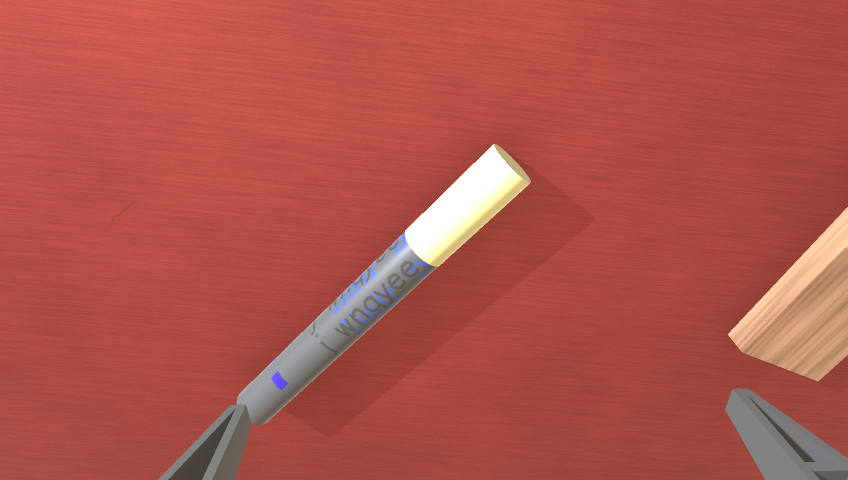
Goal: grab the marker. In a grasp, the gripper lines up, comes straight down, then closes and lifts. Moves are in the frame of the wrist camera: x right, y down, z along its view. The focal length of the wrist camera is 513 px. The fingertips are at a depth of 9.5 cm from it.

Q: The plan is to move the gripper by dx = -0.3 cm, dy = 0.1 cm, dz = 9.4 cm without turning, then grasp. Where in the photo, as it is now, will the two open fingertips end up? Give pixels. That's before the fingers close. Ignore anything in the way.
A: (326, 330) and (568, 322)

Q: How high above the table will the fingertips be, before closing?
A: 0.6 cm

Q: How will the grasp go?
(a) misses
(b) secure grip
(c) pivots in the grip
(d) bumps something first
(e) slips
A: d

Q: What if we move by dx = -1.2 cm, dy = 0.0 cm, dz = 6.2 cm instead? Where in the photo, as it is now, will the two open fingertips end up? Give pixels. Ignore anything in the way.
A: (278, 345) and (568, 336)

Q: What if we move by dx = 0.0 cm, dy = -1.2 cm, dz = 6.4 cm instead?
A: (319, 306) and (605, 296)

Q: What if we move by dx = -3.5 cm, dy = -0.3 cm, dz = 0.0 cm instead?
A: (60, 398) and (539, 383)
